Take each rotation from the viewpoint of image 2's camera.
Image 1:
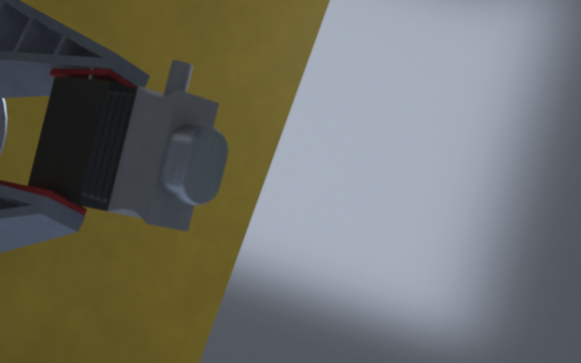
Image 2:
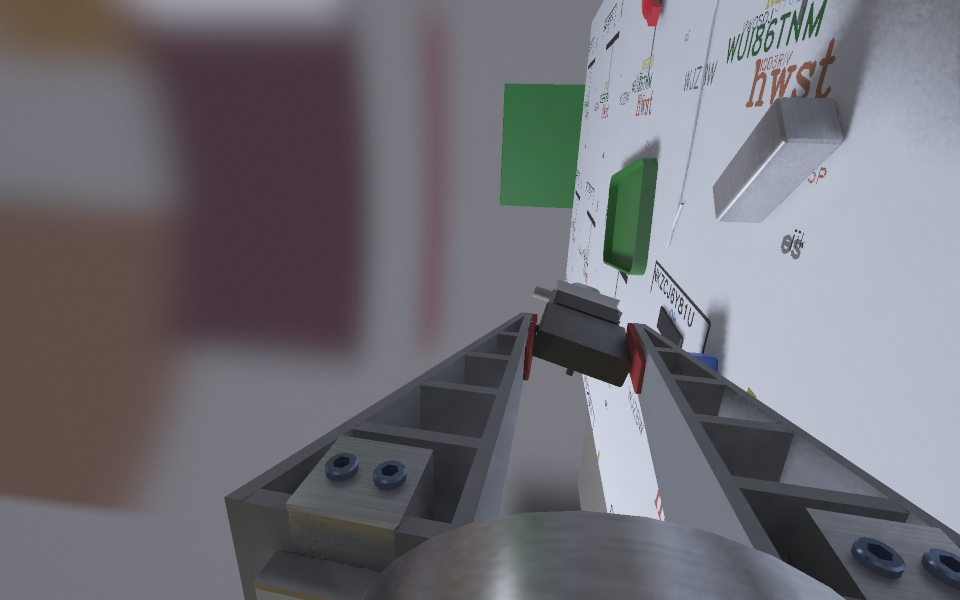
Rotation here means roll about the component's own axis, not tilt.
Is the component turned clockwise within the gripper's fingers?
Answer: yes
